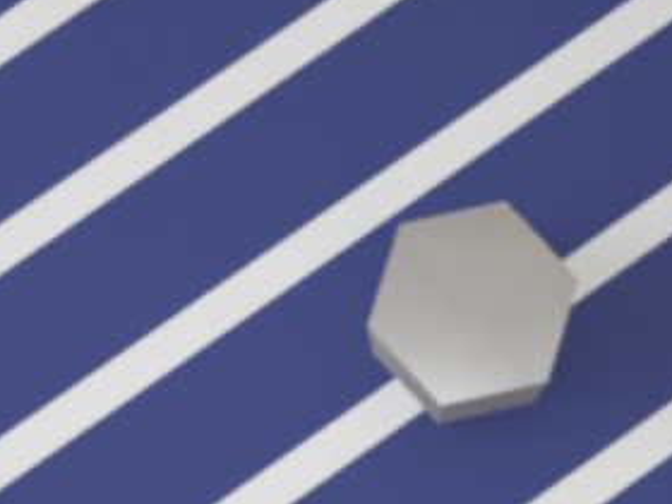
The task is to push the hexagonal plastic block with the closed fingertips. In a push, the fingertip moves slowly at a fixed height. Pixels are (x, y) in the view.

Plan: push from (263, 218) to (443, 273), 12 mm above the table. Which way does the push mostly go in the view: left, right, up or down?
right

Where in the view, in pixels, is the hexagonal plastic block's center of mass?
(470, 318)

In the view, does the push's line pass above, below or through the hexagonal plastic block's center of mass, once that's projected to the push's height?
Above it

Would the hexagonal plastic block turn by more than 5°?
Yes
